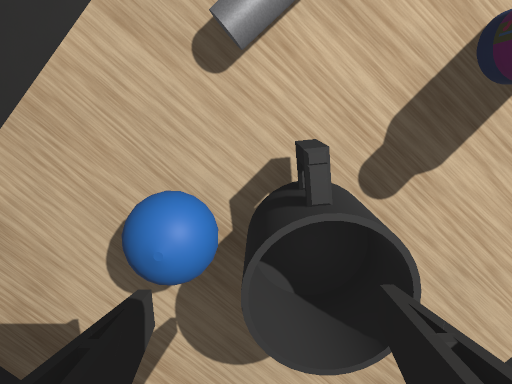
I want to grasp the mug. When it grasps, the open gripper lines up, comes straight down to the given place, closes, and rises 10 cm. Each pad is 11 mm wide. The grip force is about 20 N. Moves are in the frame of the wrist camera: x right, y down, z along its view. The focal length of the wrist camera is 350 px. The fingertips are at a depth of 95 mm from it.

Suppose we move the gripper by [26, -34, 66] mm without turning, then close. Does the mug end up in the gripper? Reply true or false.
false

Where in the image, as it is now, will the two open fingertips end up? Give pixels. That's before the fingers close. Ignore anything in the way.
[250, 186] and [383, 183]

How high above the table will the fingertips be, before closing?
66 mm
